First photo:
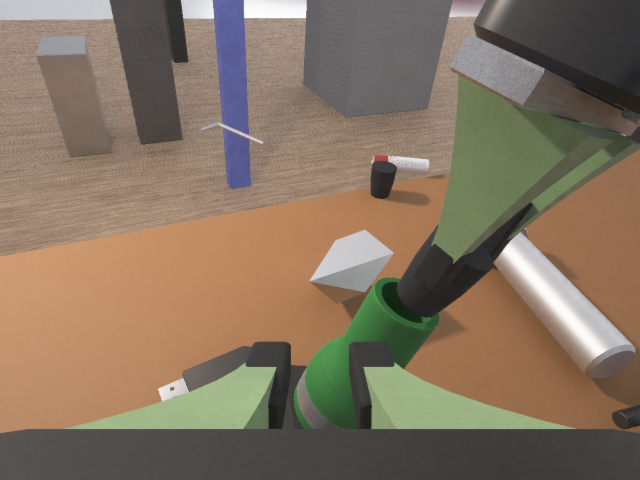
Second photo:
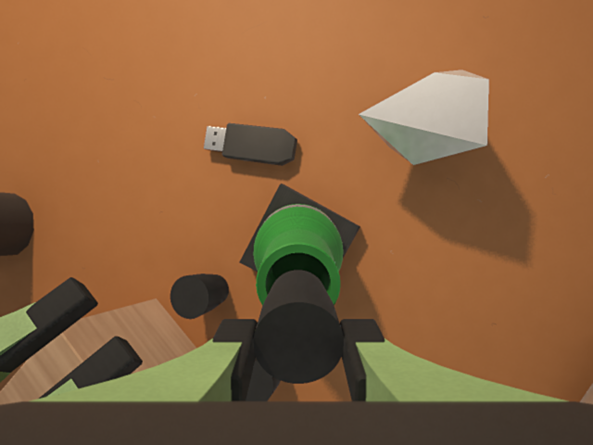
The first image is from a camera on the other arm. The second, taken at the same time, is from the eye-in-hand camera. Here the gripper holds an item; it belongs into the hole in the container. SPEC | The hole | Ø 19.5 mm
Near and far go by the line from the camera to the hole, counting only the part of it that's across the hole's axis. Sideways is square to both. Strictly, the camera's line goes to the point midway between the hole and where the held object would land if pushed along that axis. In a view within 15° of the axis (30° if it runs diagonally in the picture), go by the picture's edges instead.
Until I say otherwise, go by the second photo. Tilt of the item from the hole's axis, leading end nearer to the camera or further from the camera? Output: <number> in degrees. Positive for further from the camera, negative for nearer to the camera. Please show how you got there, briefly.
Leading end at (297, 295)
20 mm back along its center line: (298, 331)
If it were straight, that would be at (297, 322)
The difference has a component of 8.9 px further from the camera
At about 4.02 px/mm, that's 8.9 / 4.02 = 2.2 mm
Its back end leans asin(2.2 / 20) = 6° that way, so its leading end points nearer to the camera
Answer: -6

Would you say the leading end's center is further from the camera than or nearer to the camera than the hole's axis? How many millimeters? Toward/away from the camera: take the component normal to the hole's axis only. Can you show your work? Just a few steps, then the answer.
The second photo: leading end at (297, 295), hole at (298, 284)
The first photo: leading end at (416, 298), hole at (406, 301)
Let g be the gap along the axis, d the offset away from the second photo's camera, and s the offset to the right in the second photo
s ≈ -0.1 mm
In the second photo it looks 3.2 mm out along the axis: 0.28 g + 0.96 d = 3.2
In the first photo it looks 2.8 mm out along the axis: 0.85 g - 0.17 d + 0.51 s = 2.8
Solving: g = 3.8 mm, d = 2.2 mm
Answer: further, 2.2 mm
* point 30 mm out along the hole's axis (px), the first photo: (453, 233)
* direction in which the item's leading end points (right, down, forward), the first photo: [-0.44, 0.70, 0.56]
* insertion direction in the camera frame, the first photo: [-0.37, 0.78, 0.51]
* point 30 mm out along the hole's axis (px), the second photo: (298, 323)
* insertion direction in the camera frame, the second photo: [0.00, -0.13, 0.99]
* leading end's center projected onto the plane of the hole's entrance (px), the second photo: (298, 291)
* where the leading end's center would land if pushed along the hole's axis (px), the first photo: (411, 306)
